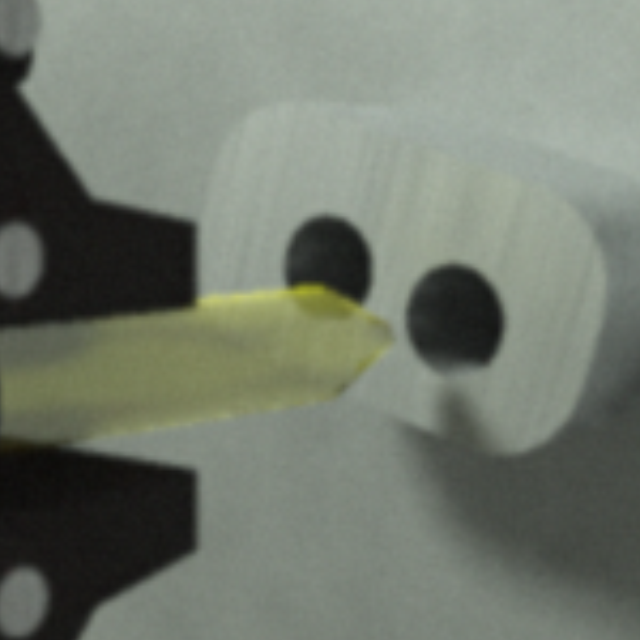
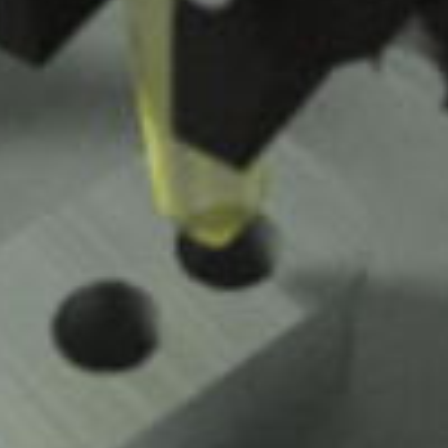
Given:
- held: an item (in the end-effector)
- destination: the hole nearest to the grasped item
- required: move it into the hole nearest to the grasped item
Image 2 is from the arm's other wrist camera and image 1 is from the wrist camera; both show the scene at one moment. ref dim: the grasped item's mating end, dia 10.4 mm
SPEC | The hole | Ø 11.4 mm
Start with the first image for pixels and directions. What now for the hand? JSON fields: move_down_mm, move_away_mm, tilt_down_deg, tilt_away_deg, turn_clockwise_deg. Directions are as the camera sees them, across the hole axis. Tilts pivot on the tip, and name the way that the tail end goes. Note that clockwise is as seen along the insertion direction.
{"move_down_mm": -0.1, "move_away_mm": -4.0, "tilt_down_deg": 1, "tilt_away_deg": -8, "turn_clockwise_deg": 0}
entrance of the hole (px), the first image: (454, 320)
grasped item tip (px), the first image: (384, 334)
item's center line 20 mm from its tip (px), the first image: (234, 355)
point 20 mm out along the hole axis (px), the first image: (340, 340)
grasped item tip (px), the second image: (217, 235)
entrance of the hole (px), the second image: (228, 246)
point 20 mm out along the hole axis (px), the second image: (233, 119)
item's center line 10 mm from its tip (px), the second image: (211, 182)
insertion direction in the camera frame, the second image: [0.00, 0.52, 0.85]
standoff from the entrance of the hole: 7 mm
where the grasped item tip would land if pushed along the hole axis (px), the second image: (216, 275)
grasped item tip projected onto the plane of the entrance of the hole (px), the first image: (420, 328)
